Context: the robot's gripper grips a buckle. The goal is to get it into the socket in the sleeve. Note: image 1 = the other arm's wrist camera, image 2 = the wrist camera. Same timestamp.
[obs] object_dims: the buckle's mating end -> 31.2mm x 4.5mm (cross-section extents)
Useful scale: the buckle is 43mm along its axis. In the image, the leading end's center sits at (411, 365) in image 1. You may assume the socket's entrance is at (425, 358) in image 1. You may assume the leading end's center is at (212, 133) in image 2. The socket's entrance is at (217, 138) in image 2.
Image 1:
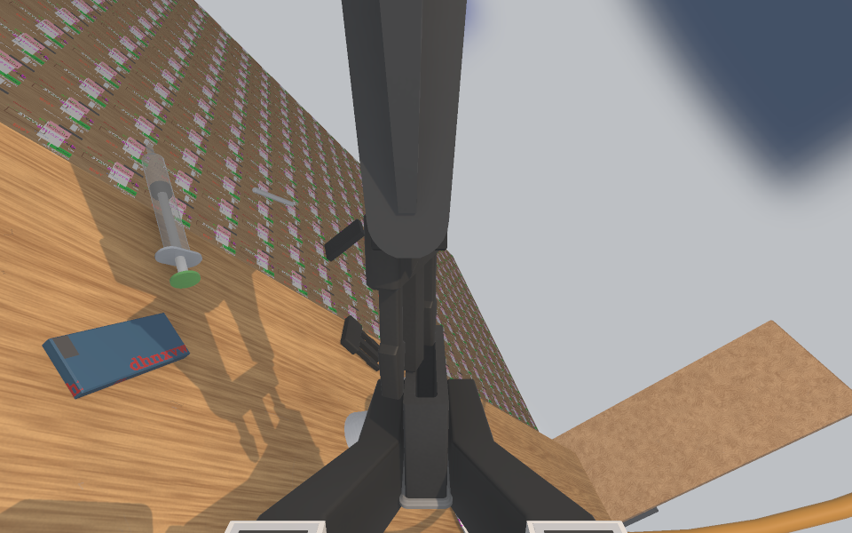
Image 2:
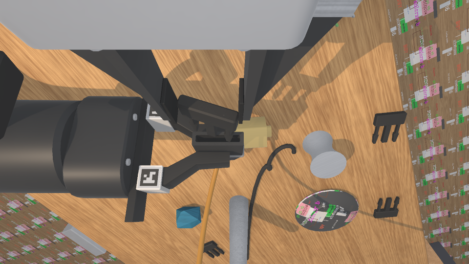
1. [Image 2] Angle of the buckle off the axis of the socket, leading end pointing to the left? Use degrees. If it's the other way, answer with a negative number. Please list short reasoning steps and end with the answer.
Leading end at (212, 133)
30 mm back along its center line: (209, 117)
If it were straight, that would be at (208, 116)
The difference has a component of 1.0 px to the right
At about 1.68 px/mm, that's 1.0 / 1.68 = 0.6 mm
Its rear end leans asin(0.6 / 30) = 1° that way, so its leading end points to the left
Final answer: +1
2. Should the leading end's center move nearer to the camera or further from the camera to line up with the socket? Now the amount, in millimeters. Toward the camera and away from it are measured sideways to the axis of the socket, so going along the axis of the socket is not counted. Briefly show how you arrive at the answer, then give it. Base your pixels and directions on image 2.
Image 2: leading end at (212, 133), socket at (217, 138)
Image 1: leading end at (411, 365), socket at (425, 358)
Let g be the gap along the axis, d the offset away from image 2's camera, and s the offset to the right in image 2
s ≈ -2.9 mm
In image 2 it looks 4.4 mm out along the axis: 0.32 g + 0.95 d + 0.03 s = 4.4
In image 1 it looks -1.7 mm out along the axis: 0.84 g - 0.13 d + 0.53 s = -1.7
Solving: g = 0.5 mm, d = 4.6 mm
Final answer: nearer, 4.6 mm
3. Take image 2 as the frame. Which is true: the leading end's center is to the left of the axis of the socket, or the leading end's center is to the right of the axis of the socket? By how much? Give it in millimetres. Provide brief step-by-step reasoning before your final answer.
Leading end at (212, 133), socket at (217, 138)
Gap along the axis ≈ 0.5 mm
Pushed straight in, it lands at (212, 133)
Its miss has a component of 4.0 px to the left
Scale that way ≈ 1.4 px/mm
Offset = 4.0 / 1.4 = 2.9 mm
Final answer: left, 2.9 mm
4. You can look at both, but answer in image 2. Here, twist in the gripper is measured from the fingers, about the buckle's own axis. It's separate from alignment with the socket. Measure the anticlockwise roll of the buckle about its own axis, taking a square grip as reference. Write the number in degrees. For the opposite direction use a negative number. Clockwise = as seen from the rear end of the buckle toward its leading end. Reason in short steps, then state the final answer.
Across its leading end, its midline runs from (194, 127) to (231, 139)
Square in the fingers, that would run from (192, 133) to (232, 133)
So it's rolled about 18° clockwise
Final answer: -18
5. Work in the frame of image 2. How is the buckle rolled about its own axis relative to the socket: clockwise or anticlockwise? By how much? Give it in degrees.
clockwise, 18 deg
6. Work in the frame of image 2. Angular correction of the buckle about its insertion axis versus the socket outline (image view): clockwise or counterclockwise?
counterclockwise
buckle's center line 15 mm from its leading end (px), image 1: (411, 312)
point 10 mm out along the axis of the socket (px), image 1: (425, 325)
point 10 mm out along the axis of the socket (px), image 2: (216, 133)
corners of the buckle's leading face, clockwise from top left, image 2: (195, 124), (232, 136), (230, 142), (193, 130)
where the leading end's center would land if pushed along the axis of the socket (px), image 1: (411, 367)
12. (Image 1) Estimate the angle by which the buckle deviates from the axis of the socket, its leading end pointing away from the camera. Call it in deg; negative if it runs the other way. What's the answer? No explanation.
-1
